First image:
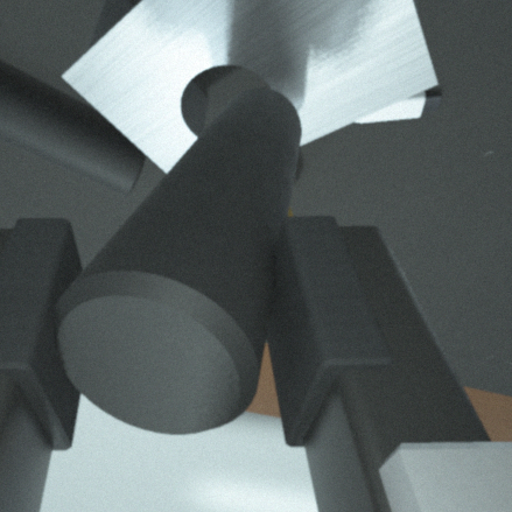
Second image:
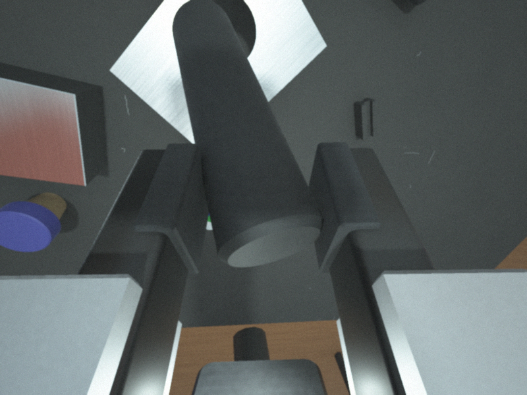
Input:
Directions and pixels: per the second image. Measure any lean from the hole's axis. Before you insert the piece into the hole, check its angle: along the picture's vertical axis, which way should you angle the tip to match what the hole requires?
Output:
Down
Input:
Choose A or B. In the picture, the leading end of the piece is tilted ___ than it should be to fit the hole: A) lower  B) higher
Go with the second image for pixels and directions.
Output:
B
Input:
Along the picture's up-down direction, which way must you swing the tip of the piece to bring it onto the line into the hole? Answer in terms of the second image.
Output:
Downward
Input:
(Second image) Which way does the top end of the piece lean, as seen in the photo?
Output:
Right
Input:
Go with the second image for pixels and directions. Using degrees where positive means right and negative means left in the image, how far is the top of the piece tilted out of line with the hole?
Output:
8°
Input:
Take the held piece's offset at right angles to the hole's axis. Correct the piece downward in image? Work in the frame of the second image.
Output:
No
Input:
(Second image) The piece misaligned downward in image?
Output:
Yes
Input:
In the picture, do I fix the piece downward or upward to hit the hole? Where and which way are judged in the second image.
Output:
Fix it upward in the picture.
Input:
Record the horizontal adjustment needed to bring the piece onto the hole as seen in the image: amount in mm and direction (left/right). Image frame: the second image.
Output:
11.3 mm right
